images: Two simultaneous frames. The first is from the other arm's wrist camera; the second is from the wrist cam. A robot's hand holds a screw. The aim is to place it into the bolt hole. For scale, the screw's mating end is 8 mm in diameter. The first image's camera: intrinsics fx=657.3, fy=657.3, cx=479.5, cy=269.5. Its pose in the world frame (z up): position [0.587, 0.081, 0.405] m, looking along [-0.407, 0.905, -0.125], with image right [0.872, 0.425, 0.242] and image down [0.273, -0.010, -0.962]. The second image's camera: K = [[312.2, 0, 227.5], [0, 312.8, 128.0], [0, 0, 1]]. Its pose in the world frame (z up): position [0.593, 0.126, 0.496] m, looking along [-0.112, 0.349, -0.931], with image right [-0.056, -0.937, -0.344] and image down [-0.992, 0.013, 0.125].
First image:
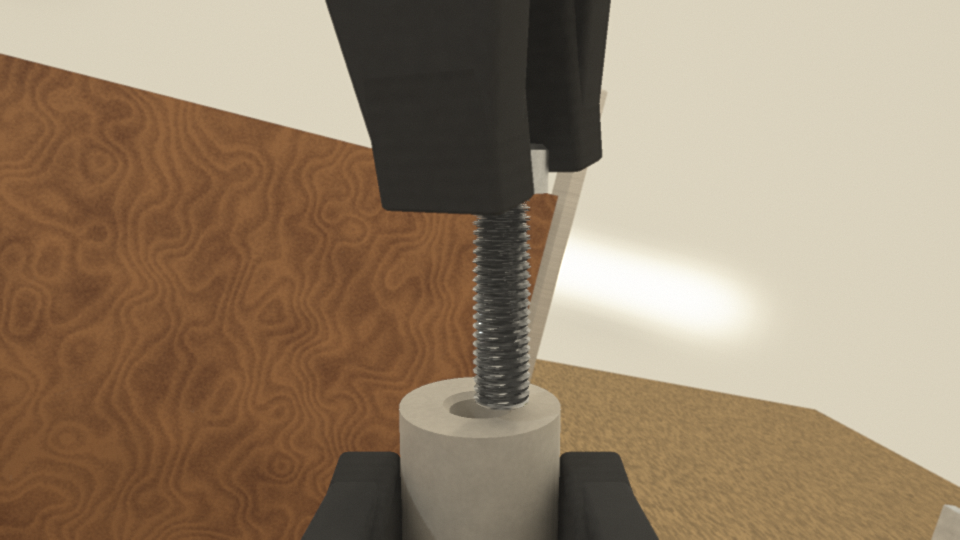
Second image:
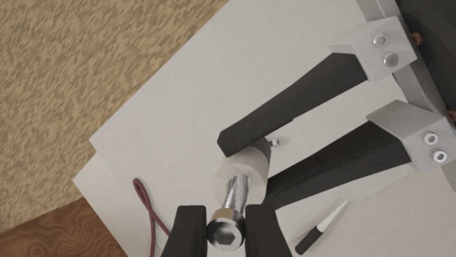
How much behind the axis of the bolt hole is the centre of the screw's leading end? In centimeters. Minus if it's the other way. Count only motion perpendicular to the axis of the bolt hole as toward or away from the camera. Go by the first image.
-0.42
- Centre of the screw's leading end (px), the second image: (241, 181)
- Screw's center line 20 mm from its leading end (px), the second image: (233, 208)
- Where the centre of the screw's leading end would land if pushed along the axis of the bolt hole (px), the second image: (242, 178)
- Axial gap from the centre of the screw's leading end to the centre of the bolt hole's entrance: 0.21 cm
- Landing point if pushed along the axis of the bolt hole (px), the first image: (501, 415)
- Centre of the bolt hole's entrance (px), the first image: (479, 403)
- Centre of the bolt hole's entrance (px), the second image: (237, 188)
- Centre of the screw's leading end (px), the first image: (501, 401)
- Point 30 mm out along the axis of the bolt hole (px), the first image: (479, 198)
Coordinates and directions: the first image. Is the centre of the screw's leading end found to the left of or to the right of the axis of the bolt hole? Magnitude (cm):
0.31 cm right
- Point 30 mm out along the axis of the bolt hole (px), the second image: (224, 232)
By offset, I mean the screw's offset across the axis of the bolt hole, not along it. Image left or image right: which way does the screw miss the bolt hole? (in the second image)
Image right
